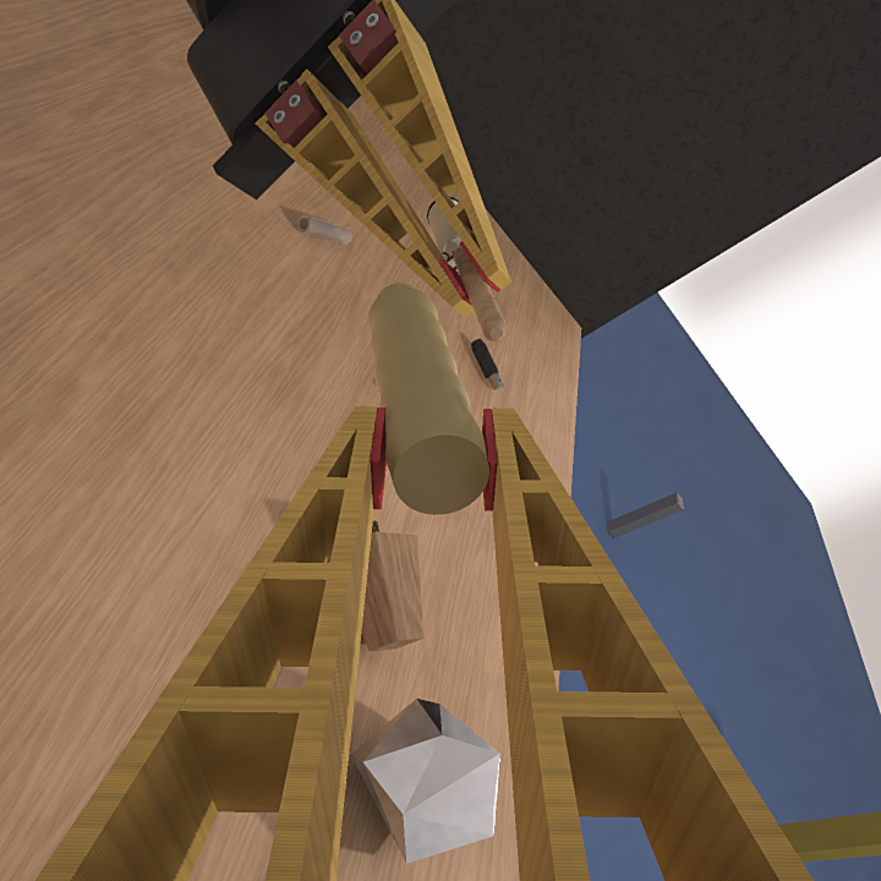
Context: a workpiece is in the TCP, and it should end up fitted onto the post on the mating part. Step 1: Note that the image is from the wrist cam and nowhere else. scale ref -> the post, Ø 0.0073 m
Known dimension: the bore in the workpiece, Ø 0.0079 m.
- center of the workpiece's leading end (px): [399, 307]
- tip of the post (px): [496, 333]
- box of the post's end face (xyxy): [490, 327, 503, 339]
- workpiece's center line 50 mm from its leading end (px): [420, 393]
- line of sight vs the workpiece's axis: 22°
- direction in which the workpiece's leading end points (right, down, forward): [-0.13, -0.54, 0.83]
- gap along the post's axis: 2.8 mm
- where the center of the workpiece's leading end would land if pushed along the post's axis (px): [398, 303]
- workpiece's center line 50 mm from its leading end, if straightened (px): [421, 410]
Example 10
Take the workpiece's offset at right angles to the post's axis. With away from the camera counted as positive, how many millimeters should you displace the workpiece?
19.4 mm
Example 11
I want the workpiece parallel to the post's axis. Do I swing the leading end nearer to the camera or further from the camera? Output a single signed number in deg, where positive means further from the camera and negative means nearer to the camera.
-5
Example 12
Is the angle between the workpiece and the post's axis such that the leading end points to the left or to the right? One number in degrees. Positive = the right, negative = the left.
-1
